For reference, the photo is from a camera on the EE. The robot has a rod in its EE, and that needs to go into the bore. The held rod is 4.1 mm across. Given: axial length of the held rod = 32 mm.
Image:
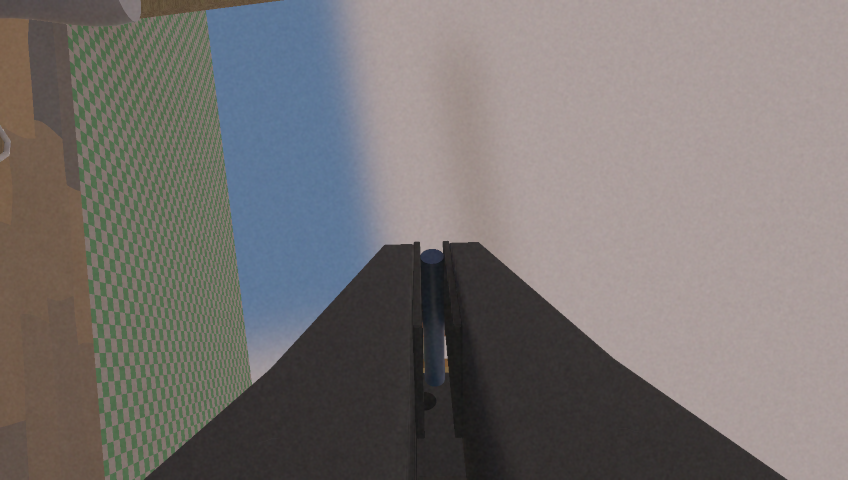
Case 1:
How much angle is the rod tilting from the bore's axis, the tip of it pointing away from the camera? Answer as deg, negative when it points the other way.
1.2
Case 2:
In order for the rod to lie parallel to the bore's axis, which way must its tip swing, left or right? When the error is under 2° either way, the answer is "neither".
neither
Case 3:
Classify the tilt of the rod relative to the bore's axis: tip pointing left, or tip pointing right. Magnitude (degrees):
0.2° right
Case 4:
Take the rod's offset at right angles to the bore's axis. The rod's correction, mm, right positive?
-2.2 mm
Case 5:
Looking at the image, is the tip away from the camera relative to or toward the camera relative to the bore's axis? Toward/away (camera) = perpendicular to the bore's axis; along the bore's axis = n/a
Toward
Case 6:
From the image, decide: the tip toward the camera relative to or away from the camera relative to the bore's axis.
Toward
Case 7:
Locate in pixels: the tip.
(434, 378)
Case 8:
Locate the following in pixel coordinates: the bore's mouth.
(424, 401)
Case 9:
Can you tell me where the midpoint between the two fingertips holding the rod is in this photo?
(432, 284)
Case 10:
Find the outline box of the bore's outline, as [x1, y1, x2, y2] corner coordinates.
[413, 392, 436, 410]
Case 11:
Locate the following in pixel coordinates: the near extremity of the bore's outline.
(425, 410)
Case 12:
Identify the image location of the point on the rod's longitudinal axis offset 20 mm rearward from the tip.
(433, 307)
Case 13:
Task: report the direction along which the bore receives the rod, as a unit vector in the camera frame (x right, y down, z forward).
[0.03, 0.81, 0.59]
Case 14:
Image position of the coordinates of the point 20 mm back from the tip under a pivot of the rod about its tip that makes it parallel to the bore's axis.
(433, 306)
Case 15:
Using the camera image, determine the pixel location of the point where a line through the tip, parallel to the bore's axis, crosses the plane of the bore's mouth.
(435, 410)
